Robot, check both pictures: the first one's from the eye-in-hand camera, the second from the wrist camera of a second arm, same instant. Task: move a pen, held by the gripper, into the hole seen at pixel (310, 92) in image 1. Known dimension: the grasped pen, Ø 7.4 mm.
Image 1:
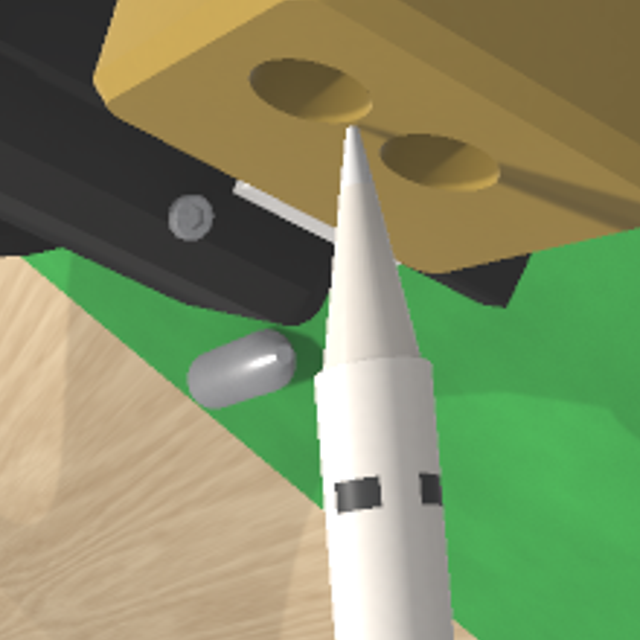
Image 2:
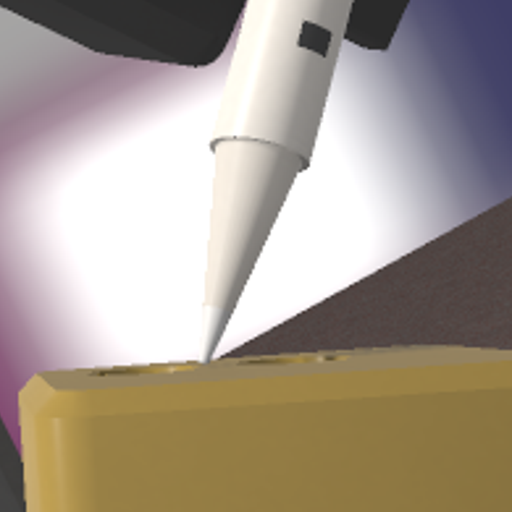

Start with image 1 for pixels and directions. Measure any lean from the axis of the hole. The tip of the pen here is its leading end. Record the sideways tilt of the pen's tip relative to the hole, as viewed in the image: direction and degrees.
Left, 22°
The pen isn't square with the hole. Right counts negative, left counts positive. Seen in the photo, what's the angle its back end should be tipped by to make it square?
22°
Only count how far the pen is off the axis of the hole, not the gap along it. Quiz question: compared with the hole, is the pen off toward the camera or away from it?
Away from it
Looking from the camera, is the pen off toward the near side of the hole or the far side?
Far side
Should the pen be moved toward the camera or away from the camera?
toward the camera
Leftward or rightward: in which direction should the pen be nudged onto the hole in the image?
Leftward
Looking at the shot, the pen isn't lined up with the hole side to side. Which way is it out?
Right
